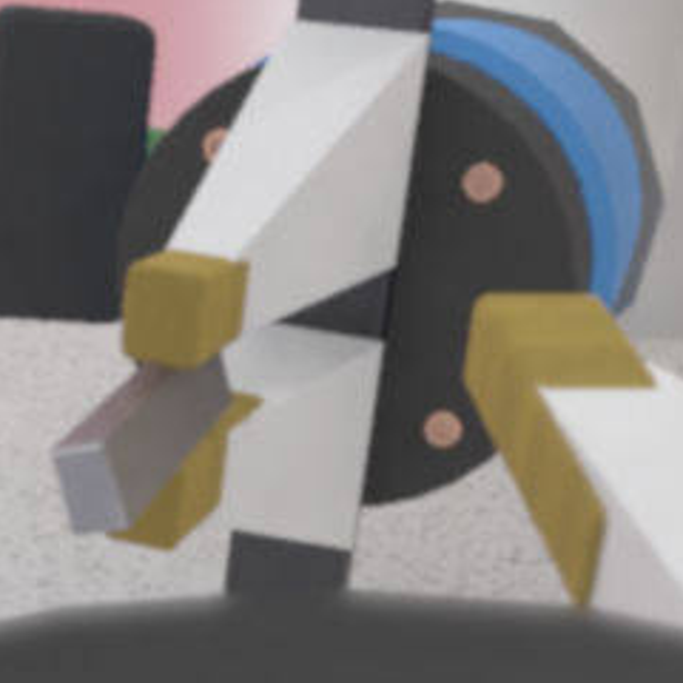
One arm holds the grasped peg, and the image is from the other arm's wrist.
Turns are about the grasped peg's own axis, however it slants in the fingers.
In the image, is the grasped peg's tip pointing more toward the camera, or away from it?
Toward
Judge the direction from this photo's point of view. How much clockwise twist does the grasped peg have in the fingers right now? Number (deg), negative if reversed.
-20
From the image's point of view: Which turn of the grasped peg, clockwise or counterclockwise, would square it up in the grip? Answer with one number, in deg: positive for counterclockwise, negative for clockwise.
-20
